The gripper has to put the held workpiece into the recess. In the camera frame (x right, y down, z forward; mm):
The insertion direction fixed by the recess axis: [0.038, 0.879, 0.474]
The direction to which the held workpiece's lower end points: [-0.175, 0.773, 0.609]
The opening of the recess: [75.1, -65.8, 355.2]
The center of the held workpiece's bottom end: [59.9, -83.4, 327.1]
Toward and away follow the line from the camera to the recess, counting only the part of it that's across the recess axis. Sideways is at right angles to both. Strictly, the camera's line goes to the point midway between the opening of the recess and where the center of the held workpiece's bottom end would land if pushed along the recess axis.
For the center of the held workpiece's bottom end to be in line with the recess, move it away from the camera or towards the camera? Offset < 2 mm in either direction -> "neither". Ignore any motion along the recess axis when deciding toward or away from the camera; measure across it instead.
Away
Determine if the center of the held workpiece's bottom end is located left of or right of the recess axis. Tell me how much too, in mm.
Left, 10.8 mm
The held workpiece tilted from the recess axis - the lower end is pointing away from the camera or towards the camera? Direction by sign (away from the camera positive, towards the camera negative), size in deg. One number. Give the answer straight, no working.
7.5
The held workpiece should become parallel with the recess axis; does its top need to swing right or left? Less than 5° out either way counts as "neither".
Left
